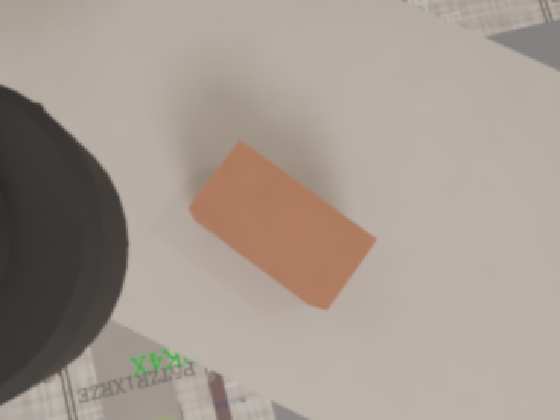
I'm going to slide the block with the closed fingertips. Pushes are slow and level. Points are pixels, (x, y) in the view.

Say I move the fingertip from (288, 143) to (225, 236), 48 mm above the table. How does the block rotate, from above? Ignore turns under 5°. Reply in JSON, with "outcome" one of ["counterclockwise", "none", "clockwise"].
{"outcome": "counterclockwise"}

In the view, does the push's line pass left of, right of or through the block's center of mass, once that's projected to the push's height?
Left of it

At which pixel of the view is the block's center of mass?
(276, 228)

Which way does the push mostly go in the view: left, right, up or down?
down
